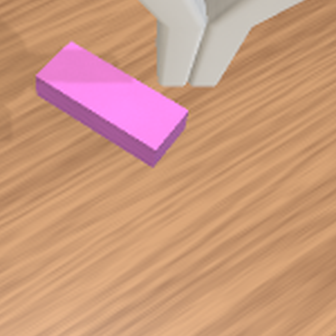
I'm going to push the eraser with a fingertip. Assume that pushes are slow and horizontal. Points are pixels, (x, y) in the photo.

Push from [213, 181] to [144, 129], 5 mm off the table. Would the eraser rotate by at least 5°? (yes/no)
no
